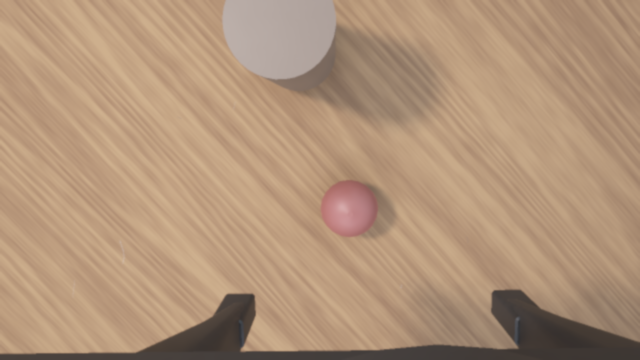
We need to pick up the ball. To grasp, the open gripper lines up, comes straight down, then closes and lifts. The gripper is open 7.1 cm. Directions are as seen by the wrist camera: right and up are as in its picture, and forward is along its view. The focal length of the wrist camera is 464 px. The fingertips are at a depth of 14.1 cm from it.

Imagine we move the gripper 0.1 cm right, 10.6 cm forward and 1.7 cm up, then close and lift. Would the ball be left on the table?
No.

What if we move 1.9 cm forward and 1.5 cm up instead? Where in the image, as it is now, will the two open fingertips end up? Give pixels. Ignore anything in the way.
(263, 247) and (470, 244)

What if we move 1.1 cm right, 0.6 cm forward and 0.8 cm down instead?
(292, 324) and (518, 321)

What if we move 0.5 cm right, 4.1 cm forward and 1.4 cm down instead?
(283, 313) and (465, 311)
